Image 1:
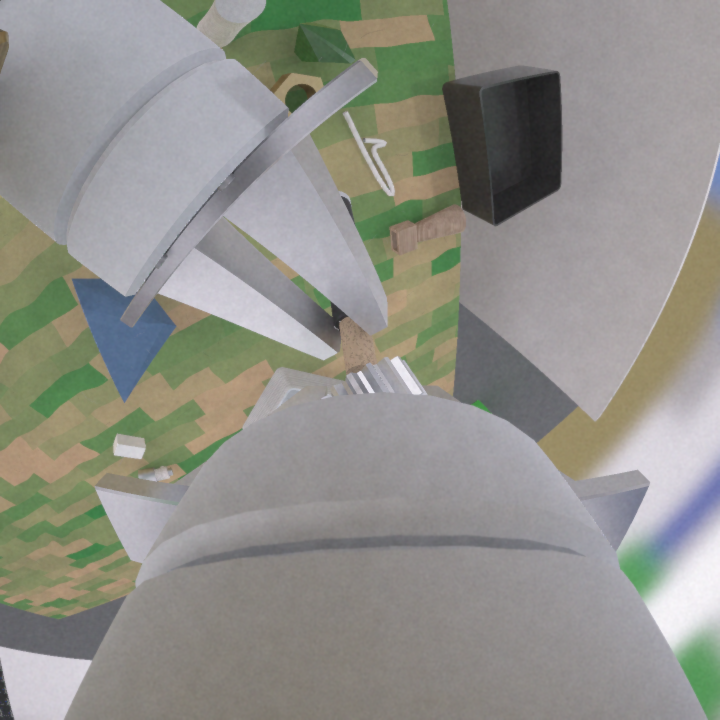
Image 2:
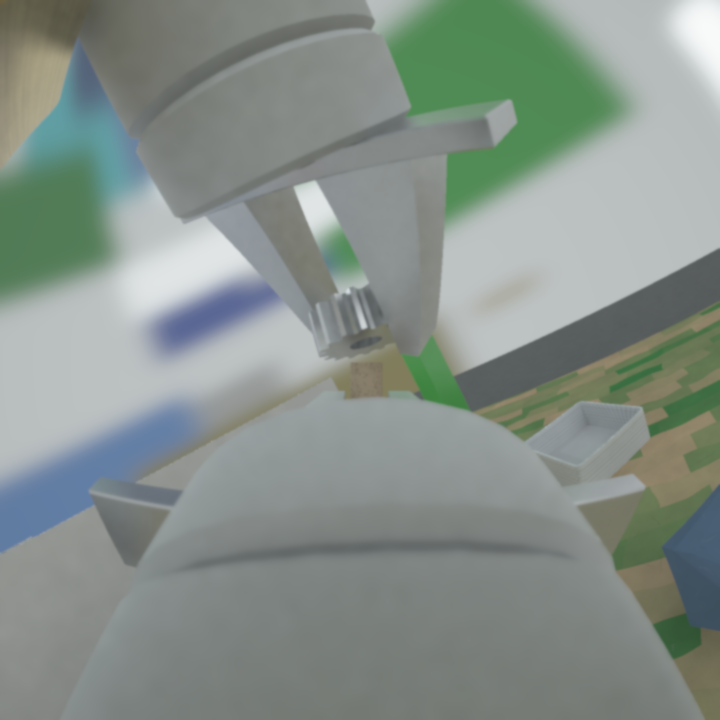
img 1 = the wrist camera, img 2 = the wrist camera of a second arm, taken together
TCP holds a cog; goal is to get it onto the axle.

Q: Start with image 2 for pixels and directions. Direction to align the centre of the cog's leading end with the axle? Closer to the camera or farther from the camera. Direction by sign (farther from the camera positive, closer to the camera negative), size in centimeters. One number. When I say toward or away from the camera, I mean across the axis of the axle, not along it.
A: 0.20
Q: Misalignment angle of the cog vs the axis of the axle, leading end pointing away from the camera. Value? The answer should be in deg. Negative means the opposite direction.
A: -13
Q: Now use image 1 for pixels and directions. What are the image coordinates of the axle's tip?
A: (362, 371)
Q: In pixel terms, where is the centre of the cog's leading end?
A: (362, 387)
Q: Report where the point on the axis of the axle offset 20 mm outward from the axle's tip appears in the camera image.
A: (371, 428)
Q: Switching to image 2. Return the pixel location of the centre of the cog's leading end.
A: (365, 342)
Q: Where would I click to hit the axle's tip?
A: (366, 362)
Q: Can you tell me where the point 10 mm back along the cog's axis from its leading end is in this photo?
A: (357, 316)
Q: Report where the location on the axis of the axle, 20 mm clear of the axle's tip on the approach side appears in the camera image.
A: (366, 304)
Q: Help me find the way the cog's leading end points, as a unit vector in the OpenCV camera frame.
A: [0.29, 0.93, -0.22]
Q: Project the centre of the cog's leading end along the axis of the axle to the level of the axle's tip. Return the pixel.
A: (365, 362)
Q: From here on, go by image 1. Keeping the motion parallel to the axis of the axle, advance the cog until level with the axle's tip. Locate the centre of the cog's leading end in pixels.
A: (359, 369)
